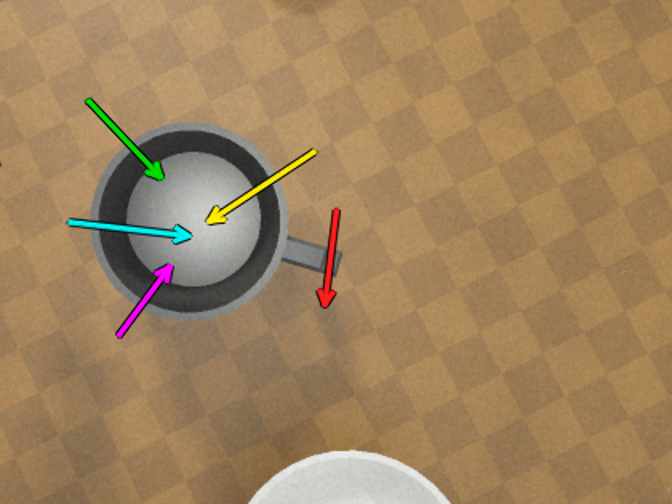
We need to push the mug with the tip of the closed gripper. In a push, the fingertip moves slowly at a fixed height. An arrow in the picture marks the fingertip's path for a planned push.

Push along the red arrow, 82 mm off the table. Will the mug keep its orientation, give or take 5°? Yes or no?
No
